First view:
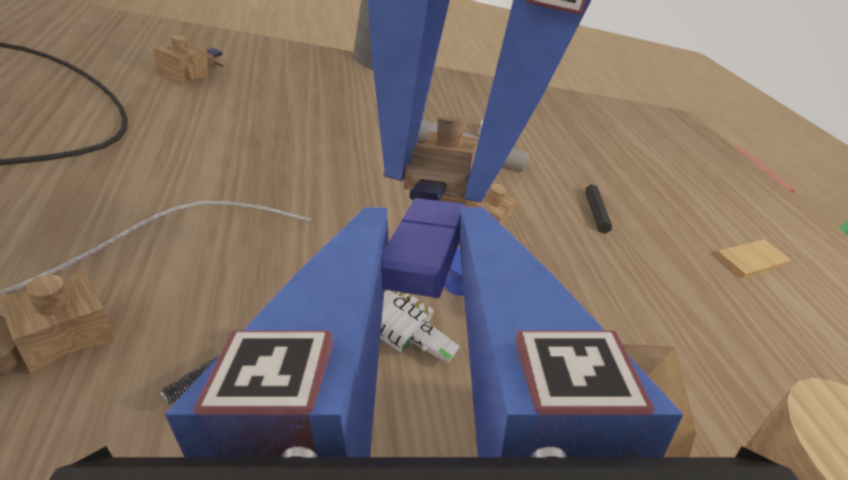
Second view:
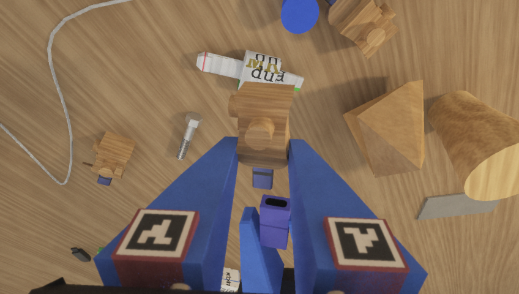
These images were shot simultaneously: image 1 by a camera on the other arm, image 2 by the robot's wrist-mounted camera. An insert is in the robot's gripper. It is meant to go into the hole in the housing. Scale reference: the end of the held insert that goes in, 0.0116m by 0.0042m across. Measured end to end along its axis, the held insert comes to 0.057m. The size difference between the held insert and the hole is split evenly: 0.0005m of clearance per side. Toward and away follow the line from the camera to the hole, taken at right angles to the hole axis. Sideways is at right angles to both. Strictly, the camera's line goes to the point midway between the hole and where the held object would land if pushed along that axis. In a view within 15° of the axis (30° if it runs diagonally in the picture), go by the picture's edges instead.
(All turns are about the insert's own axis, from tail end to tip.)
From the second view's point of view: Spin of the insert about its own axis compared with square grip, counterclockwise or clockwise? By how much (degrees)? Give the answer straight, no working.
7.6 deg clockwise
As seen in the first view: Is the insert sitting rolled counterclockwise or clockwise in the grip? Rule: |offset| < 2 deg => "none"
Counterclockwise
